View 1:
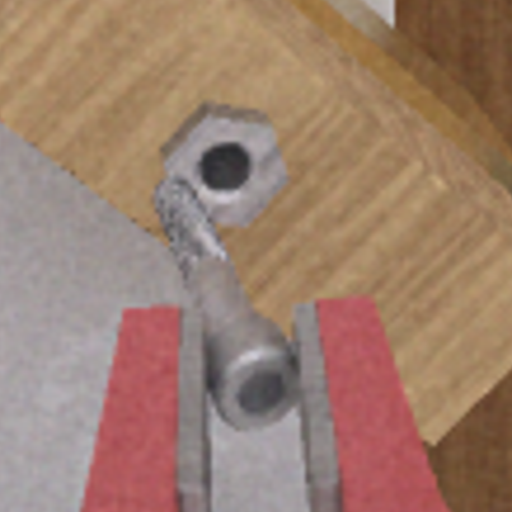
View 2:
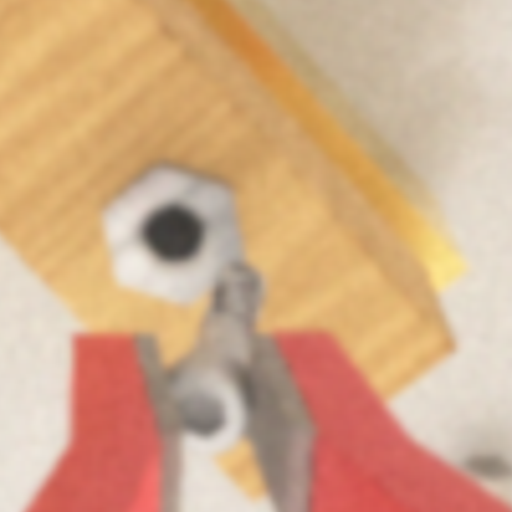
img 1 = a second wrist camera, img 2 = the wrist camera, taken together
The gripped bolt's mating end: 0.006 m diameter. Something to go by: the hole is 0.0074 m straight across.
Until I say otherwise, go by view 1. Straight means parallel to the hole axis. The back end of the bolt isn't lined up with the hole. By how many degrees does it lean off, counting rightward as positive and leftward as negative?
+8°
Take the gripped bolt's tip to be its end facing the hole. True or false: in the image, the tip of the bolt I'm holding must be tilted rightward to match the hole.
True
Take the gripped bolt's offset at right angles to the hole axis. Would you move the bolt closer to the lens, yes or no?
No
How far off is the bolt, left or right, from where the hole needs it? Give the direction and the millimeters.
7 mm left
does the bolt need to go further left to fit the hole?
no
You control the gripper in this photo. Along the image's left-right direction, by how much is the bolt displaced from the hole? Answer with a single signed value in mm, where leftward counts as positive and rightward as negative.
+7 mm
